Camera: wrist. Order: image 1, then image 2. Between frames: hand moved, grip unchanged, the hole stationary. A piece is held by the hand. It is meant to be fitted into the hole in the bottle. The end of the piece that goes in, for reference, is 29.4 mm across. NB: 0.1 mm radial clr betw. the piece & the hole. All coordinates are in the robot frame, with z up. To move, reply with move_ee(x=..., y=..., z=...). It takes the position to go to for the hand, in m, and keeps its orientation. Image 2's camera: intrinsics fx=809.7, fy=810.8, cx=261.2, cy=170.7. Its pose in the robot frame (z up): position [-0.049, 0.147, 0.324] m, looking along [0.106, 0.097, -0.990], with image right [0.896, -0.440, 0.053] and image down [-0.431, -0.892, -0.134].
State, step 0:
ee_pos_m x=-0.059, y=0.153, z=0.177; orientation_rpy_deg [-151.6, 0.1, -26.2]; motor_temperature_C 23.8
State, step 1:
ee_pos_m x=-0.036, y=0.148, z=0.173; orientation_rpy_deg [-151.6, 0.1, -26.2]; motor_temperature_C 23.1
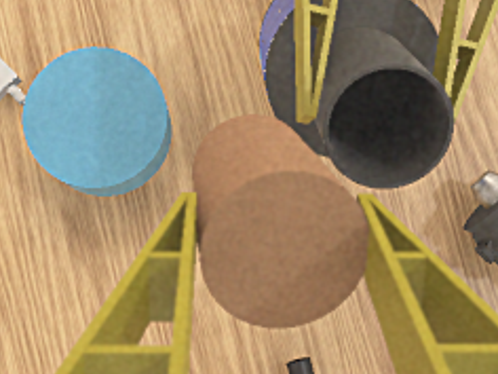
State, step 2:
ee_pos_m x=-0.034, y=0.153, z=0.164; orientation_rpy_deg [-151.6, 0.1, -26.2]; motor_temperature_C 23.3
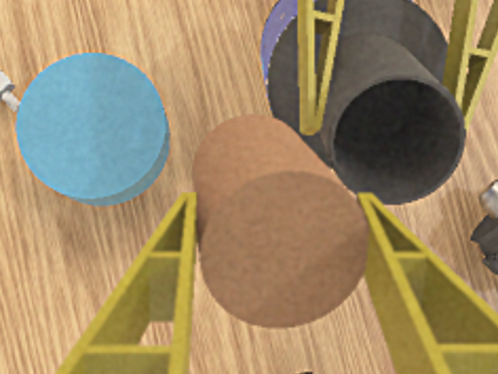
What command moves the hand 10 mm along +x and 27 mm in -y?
move_ee(x=-0.024, y=0.126, z=0.164)
